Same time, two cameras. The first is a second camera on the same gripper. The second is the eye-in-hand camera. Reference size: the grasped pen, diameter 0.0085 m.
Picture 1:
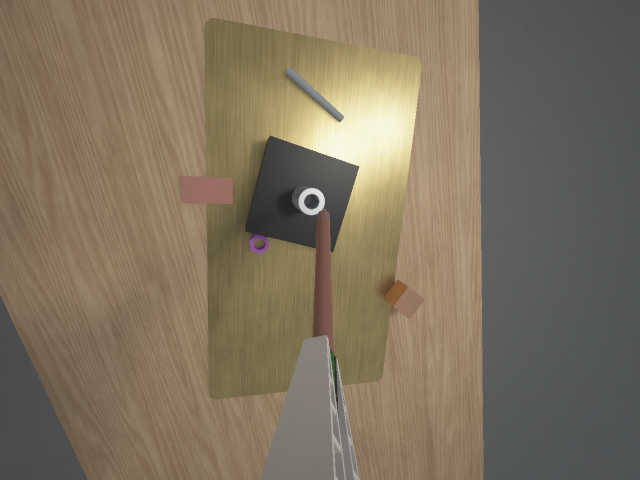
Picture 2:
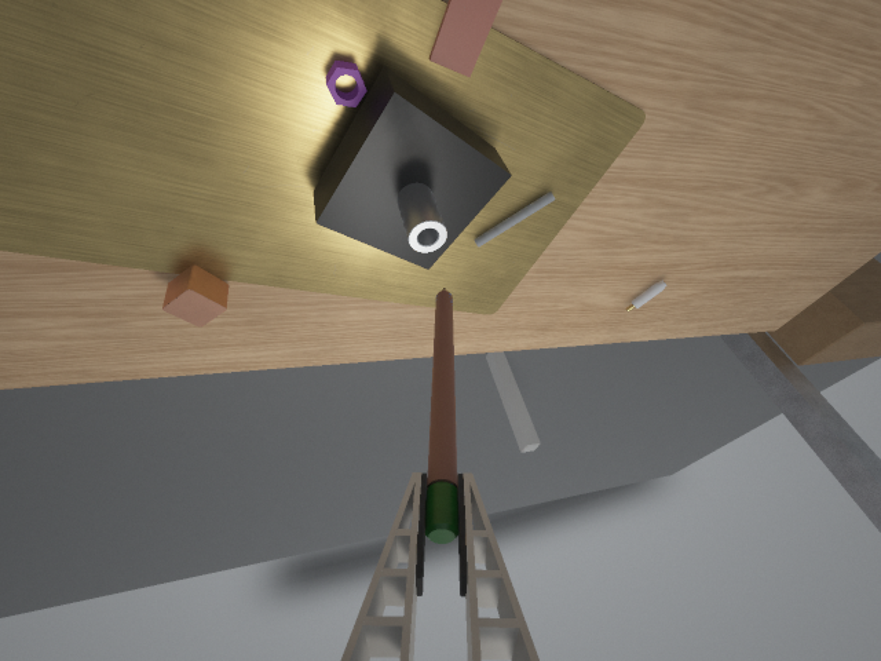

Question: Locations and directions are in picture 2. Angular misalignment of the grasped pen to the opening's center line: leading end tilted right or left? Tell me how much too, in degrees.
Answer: 9 degrees right
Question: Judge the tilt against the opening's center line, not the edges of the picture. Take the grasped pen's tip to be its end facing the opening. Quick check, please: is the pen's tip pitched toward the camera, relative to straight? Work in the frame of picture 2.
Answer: No
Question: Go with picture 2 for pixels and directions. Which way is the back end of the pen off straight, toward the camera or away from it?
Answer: Toward the camera, by 23°.
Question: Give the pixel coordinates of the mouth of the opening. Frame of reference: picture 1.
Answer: [311, 201]
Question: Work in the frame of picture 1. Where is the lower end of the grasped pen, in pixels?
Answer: [323, 208]
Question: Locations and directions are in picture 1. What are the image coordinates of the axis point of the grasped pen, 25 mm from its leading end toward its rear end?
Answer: [323, 225]
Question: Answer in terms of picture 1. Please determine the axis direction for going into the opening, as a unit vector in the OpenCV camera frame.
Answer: [-0.24, -0.22, 0.95]
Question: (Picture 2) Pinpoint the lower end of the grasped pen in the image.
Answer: [444, 288]
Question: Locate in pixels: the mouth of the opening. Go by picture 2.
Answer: [428, 237]
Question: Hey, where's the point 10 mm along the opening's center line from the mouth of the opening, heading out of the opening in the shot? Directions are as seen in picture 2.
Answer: [431, 248]
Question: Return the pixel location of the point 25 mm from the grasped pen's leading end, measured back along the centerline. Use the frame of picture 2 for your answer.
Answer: [444, 312]
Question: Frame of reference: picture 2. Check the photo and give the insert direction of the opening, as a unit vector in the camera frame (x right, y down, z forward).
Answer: [-0.23, -0.78, 0.59]
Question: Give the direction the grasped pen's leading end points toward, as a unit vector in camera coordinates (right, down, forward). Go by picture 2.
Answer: [0.01, -0.54, 0.84]
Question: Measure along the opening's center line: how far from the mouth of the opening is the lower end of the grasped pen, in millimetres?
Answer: 42.9 mm
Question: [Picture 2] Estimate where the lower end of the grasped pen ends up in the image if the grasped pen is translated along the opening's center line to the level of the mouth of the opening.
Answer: [426, 236]
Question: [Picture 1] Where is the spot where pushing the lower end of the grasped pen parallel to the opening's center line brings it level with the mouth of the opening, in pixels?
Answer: [311, 202]
